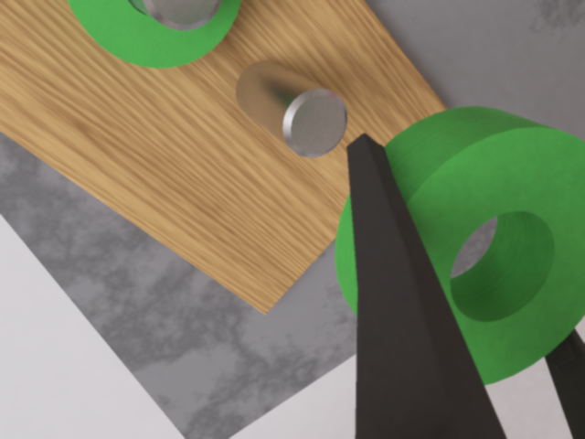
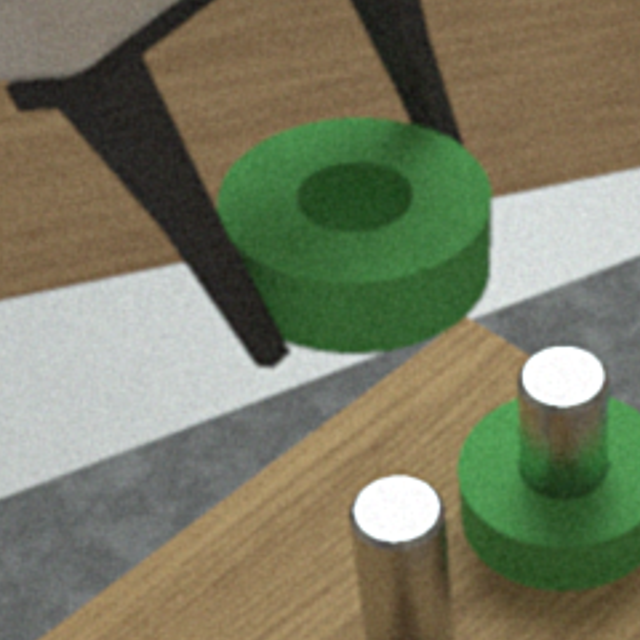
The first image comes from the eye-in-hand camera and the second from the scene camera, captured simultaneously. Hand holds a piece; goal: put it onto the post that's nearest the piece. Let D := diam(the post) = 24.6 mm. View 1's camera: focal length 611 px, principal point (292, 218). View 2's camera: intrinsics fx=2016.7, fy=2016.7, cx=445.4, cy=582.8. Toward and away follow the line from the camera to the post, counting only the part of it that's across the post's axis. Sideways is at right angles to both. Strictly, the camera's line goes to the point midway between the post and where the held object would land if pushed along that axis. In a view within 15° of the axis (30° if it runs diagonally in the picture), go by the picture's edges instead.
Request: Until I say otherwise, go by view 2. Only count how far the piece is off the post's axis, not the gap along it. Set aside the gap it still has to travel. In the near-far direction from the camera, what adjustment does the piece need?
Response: Move it nearer the camera.

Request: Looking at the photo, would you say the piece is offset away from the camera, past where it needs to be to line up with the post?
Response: Yes

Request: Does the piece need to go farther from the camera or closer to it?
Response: Closer to the camera, by 3 mm.

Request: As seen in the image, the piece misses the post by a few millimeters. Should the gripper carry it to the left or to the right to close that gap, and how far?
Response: To the right, 3 mm

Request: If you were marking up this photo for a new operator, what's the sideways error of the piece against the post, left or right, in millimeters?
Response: Left, 3 mm

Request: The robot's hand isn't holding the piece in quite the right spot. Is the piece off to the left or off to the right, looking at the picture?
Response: It's off to the left.

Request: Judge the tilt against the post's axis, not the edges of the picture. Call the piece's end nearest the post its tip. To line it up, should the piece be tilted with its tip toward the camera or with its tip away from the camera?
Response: Tilt it 4° with its tip away from the camera.

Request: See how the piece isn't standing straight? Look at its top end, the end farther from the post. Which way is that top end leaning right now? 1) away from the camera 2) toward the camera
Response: 1

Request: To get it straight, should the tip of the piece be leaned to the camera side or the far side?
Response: Lean it 4° to the far side.

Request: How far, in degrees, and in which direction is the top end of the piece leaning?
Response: 3° to the right

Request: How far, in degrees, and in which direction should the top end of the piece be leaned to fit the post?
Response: 3° to the left

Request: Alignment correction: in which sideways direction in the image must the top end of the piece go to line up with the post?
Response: Left
